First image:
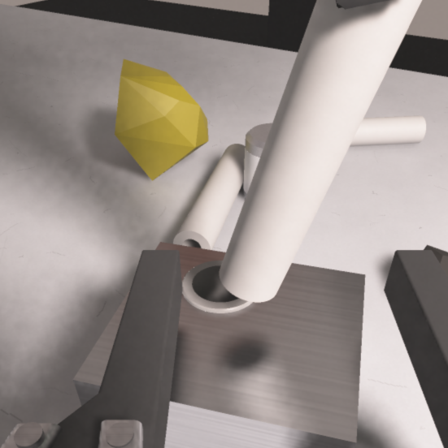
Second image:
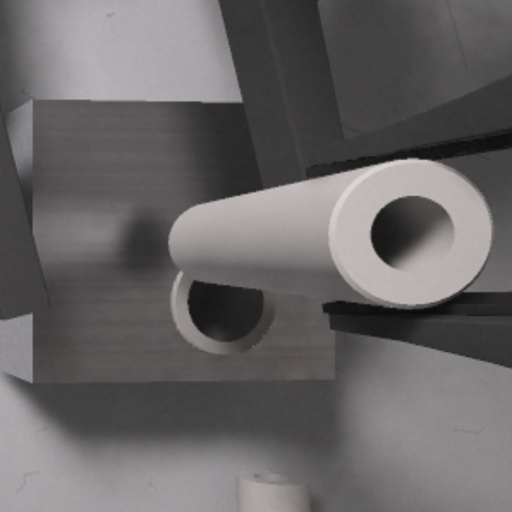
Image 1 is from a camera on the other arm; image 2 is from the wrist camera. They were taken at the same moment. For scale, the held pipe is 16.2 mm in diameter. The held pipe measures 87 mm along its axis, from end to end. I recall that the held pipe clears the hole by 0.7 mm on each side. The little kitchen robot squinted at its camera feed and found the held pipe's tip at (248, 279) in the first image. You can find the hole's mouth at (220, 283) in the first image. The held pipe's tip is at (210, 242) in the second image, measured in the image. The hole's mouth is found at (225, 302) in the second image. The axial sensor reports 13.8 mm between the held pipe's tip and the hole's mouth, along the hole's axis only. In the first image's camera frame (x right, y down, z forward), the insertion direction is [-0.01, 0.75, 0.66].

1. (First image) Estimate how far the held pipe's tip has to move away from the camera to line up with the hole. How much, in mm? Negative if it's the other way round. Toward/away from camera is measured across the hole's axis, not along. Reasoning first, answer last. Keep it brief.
The first image: tip at (248, 279), hole at (220, 283)
The second image: tip at (210, 242), hole at (225, 302)
Let g be the gap along the axis, d the offset away from the first image's camera, and s the offset to the right in the first image
s ≈ 7.9 mm
In the first image it looks 0.9 mm out along the axis: 0.77 g + 0.64 d - 0.02 s = 0.9
In the second image it looks -11.8 mm across the axis (down is positive): 0.96 d + 0.29 s = -11.8
Solving: g = 13.6 mm, d = -14.7 mm
Answer: 14.7
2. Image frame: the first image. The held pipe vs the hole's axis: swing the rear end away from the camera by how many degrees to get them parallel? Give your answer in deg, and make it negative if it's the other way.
3
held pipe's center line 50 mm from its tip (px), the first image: (328, 94)
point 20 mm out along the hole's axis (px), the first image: (220, 228)
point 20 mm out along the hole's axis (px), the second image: (280, 305)
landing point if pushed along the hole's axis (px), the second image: (177, 244)
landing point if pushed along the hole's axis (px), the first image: (246, 317)
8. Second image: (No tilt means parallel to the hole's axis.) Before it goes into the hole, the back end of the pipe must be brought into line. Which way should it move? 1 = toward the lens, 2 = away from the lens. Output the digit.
2
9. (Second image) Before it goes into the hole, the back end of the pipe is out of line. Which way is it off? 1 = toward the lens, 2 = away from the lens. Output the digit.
1
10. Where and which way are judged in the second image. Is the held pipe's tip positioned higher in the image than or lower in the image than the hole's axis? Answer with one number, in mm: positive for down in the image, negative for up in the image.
-12.5
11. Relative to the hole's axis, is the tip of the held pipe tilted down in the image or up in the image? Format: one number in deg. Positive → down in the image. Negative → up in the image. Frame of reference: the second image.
-1
